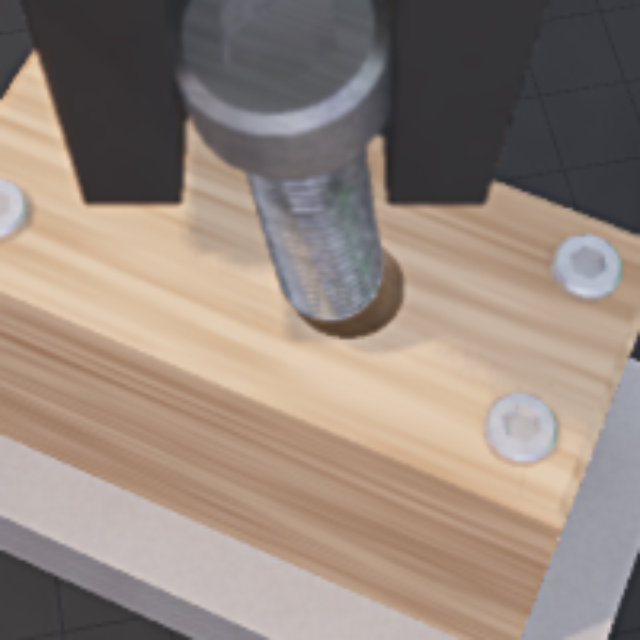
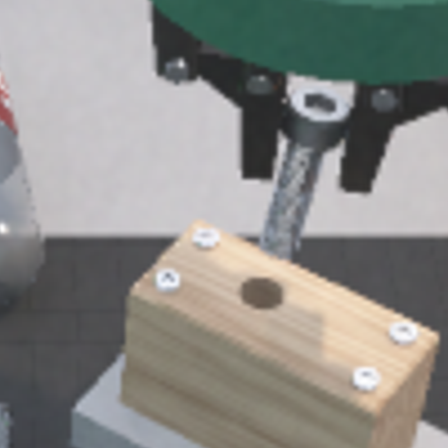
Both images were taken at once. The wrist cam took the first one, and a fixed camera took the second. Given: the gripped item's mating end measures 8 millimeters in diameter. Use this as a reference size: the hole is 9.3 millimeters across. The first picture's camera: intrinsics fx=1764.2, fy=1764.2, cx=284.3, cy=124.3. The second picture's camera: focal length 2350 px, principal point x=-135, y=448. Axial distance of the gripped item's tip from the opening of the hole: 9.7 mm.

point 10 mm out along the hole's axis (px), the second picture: x=267, y=258
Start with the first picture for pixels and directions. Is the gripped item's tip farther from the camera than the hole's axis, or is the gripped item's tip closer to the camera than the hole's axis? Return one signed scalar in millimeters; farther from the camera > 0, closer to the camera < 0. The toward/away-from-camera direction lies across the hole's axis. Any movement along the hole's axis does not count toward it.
-4
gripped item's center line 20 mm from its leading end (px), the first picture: x=304, y=153
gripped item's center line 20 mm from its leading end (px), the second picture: x=300, y=169
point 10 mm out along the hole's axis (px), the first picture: x=351, y=223
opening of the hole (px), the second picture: x=262, y=293
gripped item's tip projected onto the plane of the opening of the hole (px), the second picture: x=271, y=280
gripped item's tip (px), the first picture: x=330, y=272
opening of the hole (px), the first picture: x=347, y=286
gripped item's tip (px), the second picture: x=277, y=247
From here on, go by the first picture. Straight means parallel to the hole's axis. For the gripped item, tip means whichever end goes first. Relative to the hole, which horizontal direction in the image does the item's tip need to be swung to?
Left
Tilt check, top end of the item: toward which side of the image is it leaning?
Left
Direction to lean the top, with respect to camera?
Away from the camera.
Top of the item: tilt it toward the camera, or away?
Away
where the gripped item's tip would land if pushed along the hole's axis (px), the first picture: x=327, y=330
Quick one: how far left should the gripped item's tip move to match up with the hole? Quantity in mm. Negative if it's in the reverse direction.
-1
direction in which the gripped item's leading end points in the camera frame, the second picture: [-0.10, 0.69, 0.71]
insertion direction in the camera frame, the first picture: [0.00, 0.54, 0.84]
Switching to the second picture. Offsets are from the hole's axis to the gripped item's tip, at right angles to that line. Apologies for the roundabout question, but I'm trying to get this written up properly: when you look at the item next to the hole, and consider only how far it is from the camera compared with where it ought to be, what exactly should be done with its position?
Move it closer to the camera
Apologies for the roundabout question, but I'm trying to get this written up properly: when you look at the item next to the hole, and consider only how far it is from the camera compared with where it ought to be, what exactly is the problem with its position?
It's too far from the camera
